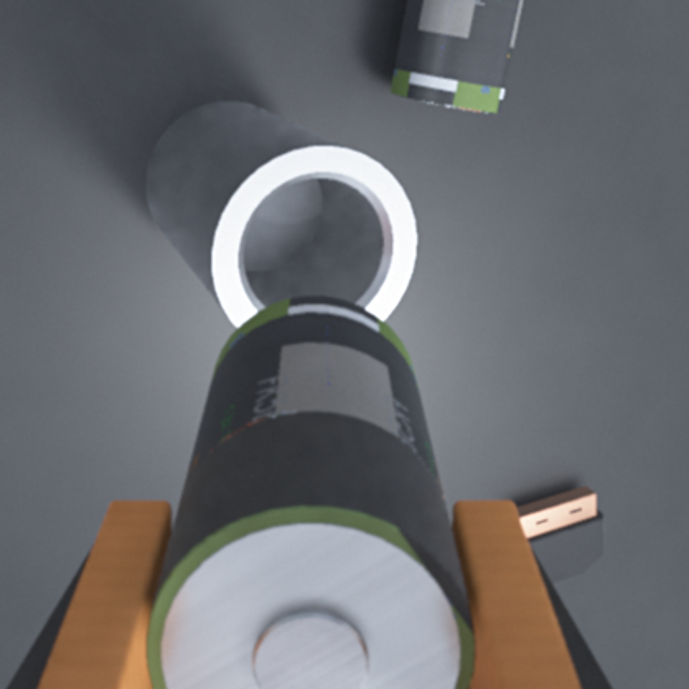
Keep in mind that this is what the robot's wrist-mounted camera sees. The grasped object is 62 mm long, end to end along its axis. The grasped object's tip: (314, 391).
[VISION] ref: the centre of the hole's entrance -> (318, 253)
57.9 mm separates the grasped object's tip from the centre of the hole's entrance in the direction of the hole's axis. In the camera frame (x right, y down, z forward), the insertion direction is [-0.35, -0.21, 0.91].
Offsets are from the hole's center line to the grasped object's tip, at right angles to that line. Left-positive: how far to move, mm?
-22 mm
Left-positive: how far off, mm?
22 mm
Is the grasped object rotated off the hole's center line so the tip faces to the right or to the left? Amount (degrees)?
20° right
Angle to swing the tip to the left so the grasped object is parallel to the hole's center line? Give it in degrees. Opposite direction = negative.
20
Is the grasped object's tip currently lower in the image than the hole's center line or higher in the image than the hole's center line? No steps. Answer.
lower
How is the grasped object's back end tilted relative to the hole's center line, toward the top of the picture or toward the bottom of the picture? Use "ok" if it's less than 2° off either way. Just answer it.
ok
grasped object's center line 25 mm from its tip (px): (313, 471)
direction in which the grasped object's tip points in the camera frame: [0.00, -0.23, 0.97]
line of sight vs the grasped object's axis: 25°
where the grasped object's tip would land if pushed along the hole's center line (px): (222, 284)
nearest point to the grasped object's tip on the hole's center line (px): (437, 346)
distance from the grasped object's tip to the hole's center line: 22 mm
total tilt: 20°
